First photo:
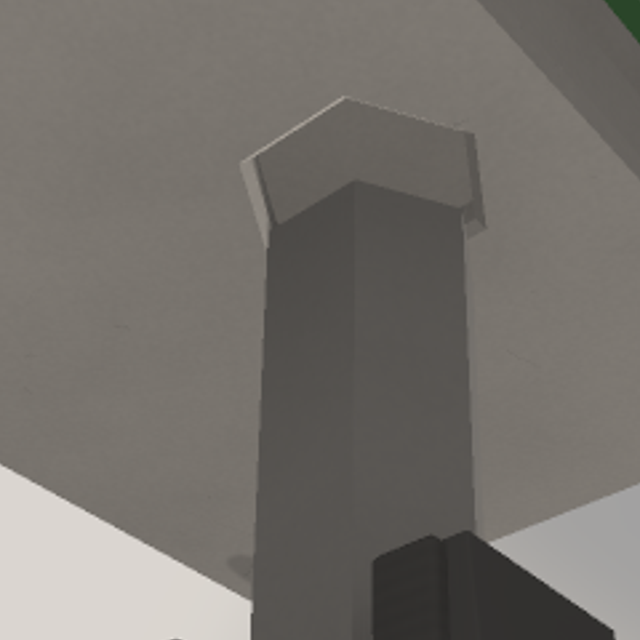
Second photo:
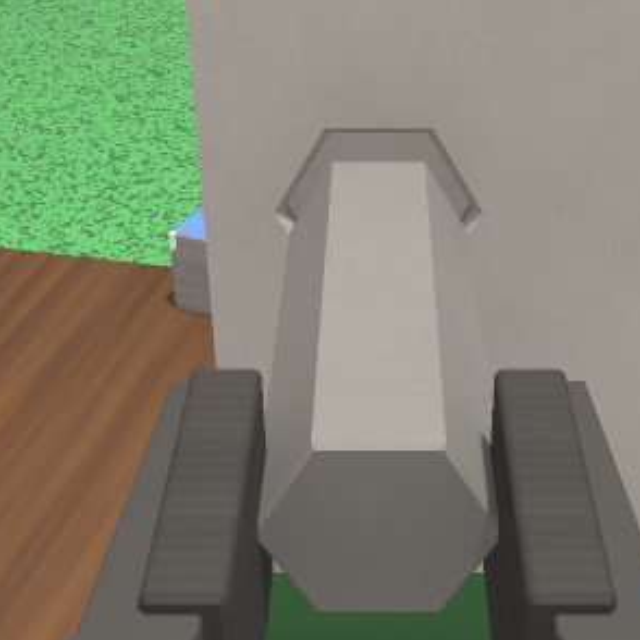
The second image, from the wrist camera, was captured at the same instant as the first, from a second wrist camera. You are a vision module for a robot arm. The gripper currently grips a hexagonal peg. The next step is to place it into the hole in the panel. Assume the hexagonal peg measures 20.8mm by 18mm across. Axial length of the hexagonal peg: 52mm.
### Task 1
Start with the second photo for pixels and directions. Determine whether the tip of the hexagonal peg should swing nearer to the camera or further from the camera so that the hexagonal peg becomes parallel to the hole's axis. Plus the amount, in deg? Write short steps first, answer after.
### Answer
If it were straight, the hexagonal peg would be seen about 28° from end-on
It's seen about 28° from end-on
Its back end leans 28 - 28 = 0°
So: 0°

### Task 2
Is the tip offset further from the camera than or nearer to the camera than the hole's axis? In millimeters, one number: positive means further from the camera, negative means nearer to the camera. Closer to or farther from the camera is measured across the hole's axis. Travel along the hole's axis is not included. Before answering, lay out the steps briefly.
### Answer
The second photo: tip at (378, 231), hole at (378, 213)
The first photo: tip at (372, 254), hole at (365, 197)
Let g be the gap along the axis, d the offset away from the second photo's camera, and s the offset to the right in the second photo
s ≈ 0.0 mm
In the second photo it looks 2.1 mm out along the axis: 0.45 g + 0.89 d = 2.1
In the first photo it looks 5.3 mm out along the axis: 0.72 g - 0.54 d + 0.43 s = 5.3
Solving: g = 6.6 mm, d = -1.0 mm
So: -1.0

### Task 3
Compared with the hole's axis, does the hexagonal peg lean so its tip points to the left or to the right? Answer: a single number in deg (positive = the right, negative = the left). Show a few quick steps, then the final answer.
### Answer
Tip at (378, 231)
50 mm back along its center line: (378, 518)
If it were straight, that would be at (378, 516)
The difference has a component of 0.6 px to the right
At about 12.22 px/mm, that's 0.6 / 12.22 = 0.0 mm
Its back end leans asin(0.0 / 50) = 0° that way
So: 0
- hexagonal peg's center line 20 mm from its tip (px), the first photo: (373, 427)
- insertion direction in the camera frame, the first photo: [0.01, -0.87, 0.49]
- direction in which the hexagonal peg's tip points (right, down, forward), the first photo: [0.02, -0.87, 0.49]
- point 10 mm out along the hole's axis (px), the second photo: (378, 252)
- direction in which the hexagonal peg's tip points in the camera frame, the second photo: [0.00, -0.52, 0.85]
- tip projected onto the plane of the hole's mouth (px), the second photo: (378, 205)
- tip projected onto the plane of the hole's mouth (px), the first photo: (372, 202)

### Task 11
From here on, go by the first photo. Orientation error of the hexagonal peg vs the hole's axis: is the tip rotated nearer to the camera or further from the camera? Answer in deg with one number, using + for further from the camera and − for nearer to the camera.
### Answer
0
